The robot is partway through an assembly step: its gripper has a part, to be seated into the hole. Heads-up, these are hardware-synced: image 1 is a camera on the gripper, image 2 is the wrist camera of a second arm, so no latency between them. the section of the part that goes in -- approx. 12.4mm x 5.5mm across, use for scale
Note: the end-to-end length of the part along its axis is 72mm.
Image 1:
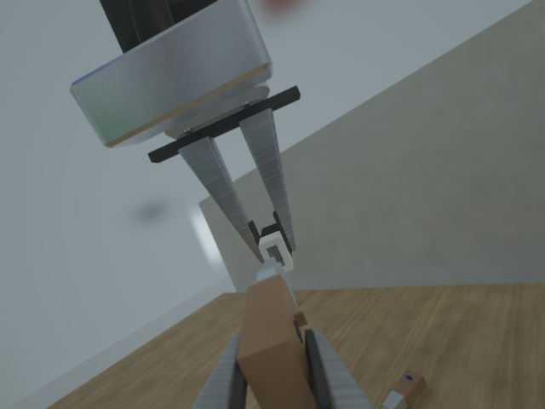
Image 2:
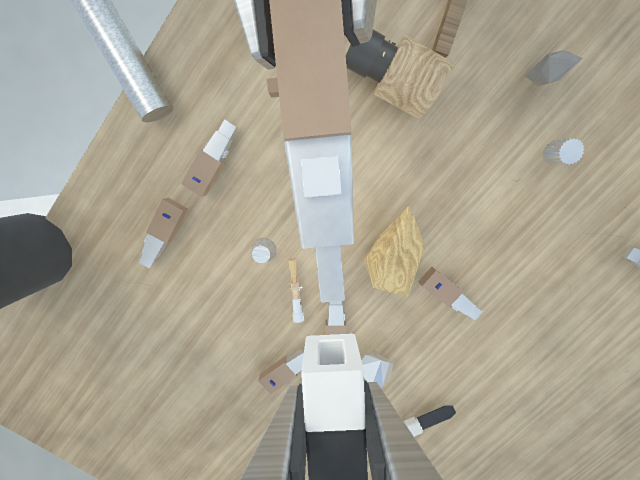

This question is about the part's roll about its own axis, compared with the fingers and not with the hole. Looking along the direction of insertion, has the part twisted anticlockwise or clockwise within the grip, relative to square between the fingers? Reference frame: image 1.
anticlockwise
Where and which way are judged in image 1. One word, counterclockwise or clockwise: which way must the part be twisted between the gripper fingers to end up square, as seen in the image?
clockwise
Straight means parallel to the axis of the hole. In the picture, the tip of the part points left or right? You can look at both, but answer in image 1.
left
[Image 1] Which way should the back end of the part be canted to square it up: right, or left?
It should be canted left.
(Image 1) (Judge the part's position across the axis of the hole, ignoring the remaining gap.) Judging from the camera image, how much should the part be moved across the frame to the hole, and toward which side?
1 mm toward the right
